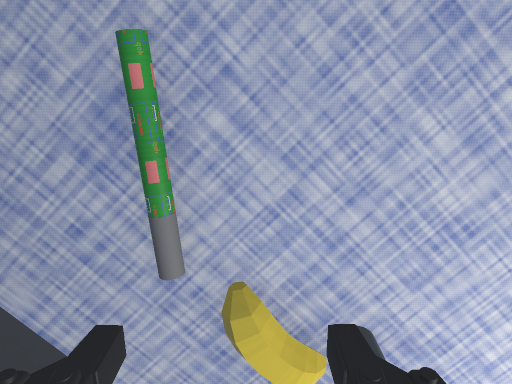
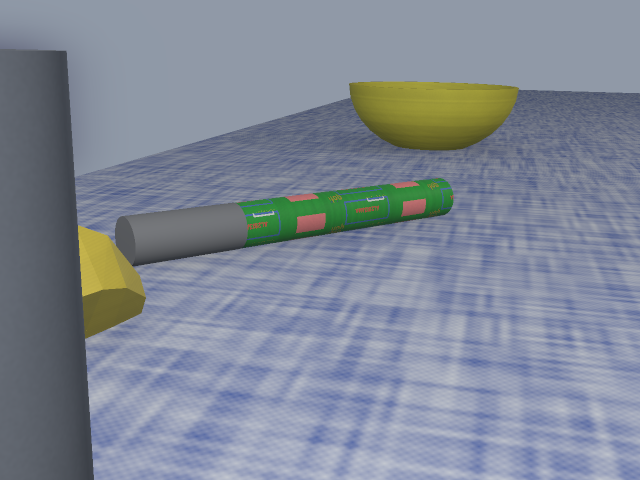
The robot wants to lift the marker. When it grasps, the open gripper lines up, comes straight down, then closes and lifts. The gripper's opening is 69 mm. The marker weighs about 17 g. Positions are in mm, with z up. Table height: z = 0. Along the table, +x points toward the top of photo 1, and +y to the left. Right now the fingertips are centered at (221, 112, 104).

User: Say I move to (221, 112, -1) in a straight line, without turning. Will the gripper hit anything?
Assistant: Yes.
